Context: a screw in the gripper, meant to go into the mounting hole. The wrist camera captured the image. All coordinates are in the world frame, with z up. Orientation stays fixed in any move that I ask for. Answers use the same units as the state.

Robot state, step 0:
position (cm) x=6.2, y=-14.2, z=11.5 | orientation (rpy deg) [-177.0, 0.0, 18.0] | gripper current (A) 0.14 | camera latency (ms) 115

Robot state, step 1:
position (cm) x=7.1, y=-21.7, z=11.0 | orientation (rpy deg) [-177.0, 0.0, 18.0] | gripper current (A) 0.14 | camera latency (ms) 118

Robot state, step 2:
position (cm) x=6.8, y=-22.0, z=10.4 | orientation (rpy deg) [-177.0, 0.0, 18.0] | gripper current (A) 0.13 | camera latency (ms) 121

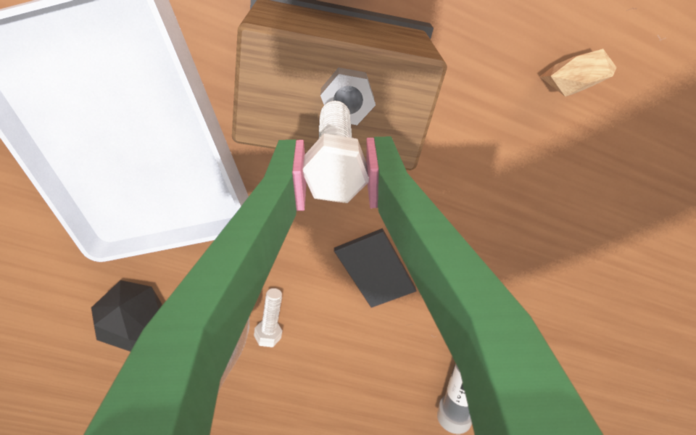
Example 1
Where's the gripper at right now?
x=6.8, y=-22.0, z=10.4

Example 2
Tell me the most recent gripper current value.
0.13 A
